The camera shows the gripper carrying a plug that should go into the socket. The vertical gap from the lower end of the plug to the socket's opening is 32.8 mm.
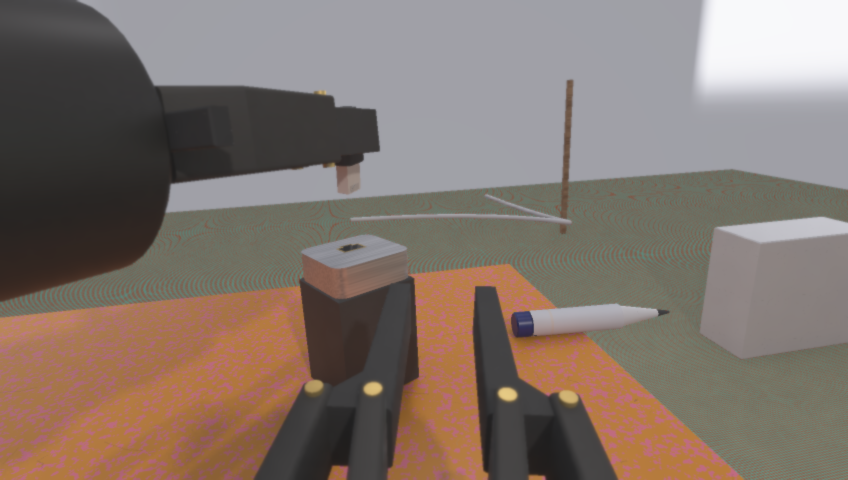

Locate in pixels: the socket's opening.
(351, 247)
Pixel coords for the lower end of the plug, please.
(349, 190)
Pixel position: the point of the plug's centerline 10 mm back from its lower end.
(348, 172)
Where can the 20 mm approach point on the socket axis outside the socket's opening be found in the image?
(348, 212)
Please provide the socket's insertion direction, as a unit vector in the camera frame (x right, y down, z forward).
[0.04, 0.96, 0.29]
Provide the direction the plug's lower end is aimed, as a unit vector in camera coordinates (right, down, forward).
[-0.01, 0.92, 0.39]
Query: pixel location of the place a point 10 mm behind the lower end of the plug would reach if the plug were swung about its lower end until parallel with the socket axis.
(347, 171)
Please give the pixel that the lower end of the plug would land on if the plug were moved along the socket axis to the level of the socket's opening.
(354, 250)
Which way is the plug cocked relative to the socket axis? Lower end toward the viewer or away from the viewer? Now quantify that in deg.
6 deg away
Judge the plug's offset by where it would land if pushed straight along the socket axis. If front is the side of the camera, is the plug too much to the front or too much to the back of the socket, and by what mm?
Too much to the front, 6 mm.
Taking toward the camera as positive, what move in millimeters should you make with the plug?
-6 mm
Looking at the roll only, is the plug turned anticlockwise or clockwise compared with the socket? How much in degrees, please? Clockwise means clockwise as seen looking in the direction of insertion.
26 deg anticlockwise
